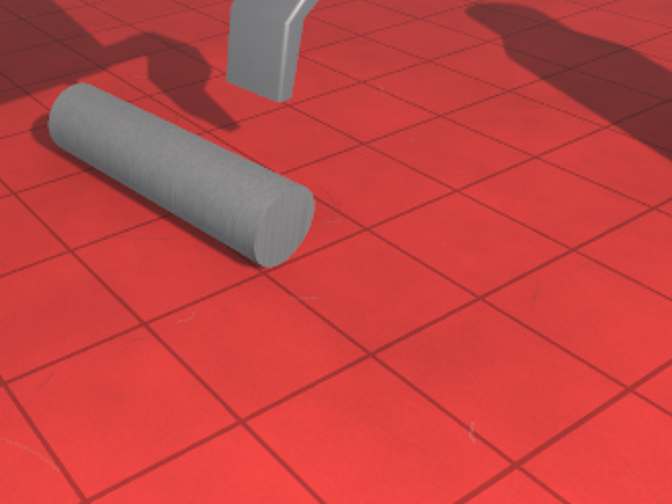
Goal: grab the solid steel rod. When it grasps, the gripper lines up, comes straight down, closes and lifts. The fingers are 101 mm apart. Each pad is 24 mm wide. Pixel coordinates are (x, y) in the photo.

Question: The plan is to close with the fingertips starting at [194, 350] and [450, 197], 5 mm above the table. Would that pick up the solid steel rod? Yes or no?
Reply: No
